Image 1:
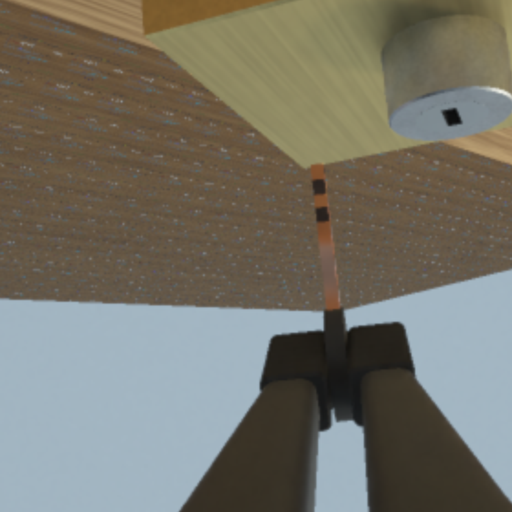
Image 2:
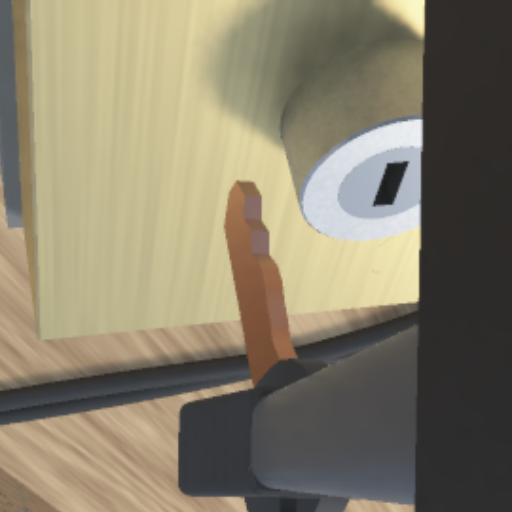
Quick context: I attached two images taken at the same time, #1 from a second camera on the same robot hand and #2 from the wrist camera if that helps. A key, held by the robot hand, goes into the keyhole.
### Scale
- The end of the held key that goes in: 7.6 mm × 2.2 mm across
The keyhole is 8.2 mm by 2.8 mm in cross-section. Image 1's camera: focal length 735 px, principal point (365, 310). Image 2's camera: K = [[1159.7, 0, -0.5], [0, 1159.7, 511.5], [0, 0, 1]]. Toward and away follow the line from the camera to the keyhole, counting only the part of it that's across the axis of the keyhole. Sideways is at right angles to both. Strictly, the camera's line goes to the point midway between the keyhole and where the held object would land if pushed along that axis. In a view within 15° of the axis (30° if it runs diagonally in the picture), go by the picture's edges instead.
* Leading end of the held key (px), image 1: (317, 165)
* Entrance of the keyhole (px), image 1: (452, 117)
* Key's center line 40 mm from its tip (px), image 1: (343, 393)
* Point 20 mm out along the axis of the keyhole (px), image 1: (465, 221)
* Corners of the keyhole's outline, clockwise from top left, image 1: (440, 110), (456, 107), (462, 123), (448, 126)
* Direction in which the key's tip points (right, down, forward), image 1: [-0.12, -0.99, 0.06]
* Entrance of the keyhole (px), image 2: (390, 184)
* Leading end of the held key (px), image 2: (241, 187)
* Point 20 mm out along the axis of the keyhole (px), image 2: (428, 308)
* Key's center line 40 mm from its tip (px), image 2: (300, 497)
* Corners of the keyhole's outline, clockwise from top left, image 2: (387, 162), (409, 160), (393, 204), (371, 206)
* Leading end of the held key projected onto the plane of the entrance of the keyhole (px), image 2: (228, 132)
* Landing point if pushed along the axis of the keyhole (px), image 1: (312, 118)

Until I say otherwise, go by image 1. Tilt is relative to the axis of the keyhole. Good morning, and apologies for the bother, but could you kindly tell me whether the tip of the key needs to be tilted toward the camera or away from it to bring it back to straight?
Away

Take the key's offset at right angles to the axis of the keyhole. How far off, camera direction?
7.5 mm too close to the camera.

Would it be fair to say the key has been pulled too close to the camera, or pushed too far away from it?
pulled

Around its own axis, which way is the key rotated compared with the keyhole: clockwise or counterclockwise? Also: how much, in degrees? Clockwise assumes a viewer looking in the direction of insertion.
Clockwise, 15 degrees

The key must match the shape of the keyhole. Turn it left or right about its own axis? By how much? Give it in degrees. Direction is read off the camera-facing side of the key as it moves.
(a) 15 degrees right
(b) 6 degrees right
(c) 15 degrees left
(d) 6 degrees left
c
